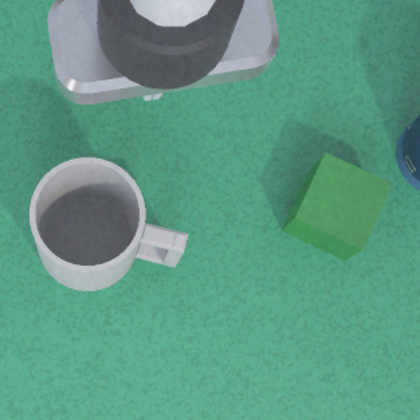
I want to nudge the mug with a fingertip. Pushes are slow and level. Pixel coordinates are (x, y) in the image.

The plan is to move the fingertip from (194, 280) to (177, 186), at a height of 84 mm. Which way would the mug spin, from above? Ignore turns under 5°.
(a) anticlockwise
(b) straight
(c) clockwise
a
